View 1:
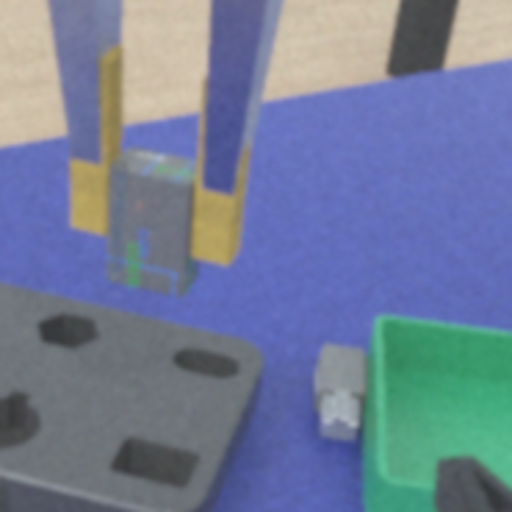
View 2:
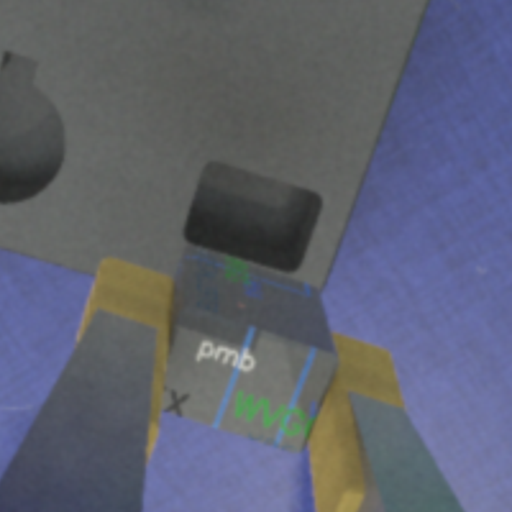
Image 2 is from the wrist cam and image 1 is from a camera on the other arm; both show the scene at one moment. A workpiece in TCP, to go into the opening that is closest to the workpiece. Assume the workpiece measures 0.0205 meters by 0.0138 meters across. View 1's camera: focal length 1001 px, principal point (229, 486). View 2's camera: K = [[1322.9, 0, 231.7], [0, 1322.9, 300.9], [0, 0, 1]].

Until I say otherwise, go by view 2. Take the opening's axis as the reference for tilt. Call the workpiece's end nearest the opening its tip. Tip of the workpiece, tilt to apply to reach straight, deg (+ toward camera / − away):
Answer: 2°
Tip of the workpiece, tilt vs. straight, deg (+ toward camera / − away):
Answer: -2°
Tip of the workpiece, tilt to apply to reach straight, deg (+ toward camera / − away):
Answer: 2°
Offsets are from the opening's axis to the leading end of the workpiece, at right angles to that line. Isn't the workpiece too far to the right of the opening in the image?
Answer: No
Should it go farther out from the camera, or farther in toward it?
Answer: Farther out from the camera, 3.4 mm.
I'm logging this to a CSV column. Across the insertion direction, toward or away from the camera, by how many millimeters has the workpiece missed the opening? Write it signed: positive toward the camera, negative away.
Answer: 3.4
